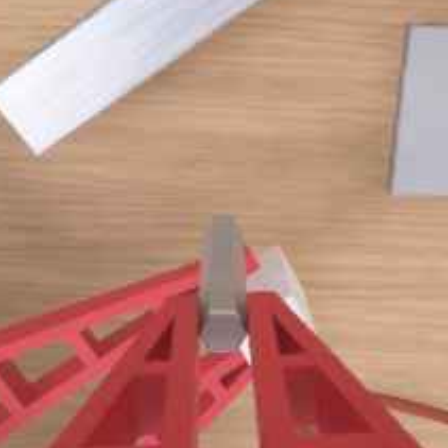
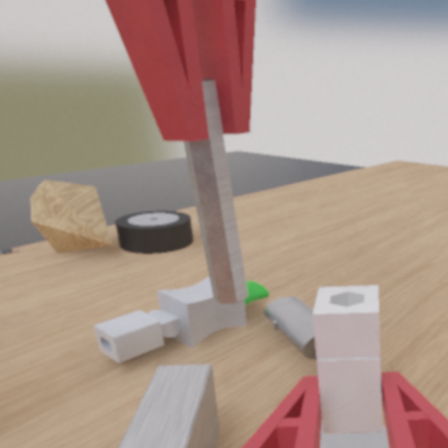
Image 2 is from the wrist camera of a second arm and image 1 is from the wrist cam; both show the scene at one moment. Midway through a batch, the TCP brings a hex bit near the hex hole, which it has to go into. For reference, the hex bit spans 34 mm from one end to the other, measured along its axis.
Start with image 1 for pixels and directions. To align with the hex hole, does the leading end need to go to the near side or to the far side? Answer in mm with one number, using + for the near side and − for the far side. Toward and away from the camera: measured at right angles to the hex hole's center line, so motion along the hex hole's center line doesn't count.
-19.0

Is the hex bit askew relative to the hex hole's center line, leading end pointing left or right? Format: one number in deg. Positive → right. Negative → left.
1
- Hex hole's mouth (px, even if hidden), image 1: (274, 337)
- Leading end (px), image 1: (222, 230)
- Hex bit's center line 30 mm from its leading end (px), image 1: (222, 317)
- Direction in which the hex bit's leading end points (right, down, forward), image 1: [-0.03, -0.30, 0.95]
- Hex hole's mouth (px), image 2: (347, 299)
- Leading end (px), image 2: (231, 298)
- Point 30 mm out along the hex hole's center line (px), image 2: (336, 105)
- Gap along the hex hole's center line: 0.2 mm
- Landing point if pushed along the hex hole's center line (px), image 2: (231, 299)
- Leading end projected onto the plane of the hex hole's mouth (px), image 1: (222, 230)

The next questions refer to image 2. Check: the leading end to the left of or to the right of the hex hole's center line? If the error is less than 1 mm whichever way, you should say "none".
Left

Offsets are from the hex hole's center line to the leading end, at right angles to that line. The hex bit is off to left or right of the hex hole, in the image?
Left
